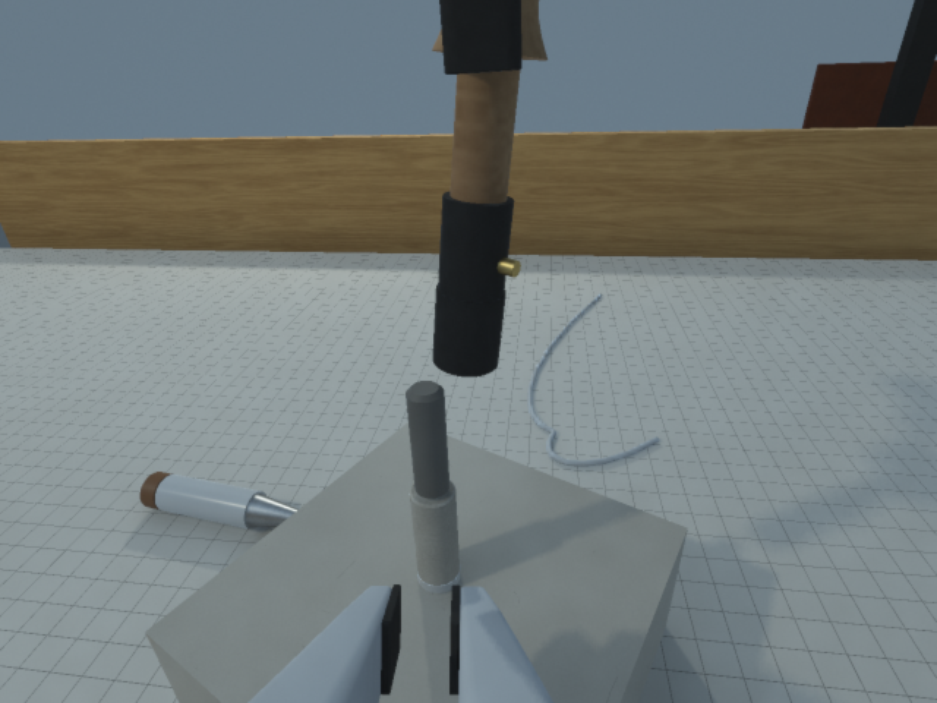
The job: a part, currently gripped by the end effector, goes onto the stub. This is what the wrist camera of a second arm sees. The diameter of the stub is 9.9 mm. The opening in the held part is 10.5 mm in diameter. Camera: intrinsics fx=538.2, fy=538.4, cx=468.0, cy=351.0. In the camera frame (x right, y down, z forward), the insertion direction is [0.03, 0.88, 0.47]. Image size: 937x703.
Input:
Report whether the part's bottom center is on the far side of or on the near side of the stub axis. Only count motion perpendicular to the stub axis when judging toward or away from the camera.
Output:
Far side

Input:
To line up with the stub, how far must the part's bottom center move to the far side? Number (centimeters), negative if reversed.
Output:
-0.1

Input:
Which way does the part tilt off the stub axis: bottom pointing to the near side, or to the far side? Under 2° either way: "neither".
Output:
neither

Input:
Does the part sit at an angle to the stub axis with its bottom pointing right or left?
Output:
Left

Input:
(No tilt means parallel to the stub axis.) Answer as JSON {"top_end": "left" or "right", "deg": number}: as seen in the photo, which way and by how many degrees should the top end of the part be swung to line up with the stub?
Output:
{"top_end": "left", "deg": 6}

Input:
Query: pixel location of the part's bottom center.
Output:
(465,361)

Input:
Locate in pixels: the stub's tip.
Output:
(424,387)

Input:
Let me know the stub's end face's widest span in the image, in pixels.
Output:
28 px

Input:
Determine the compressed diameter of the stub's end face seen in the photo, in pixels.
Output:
15 px

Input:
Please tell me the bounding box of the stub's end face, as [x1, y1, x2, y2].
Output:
[410, 380, 438, 395]

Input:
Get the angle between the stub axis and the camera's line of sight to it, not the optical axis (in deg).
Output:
58°

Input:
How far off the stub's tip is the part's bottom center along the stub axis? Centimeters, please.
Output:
0.6 cm

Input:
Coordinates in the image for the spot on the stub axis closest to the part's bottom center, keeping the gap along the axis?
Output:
(422,366)

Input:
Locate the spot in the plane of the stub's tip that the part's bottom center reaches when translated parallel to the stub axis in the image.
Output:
(466,382)

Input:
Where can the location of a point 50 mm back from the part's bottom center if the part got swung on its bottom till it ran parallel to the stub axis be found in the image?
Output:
(457,149)
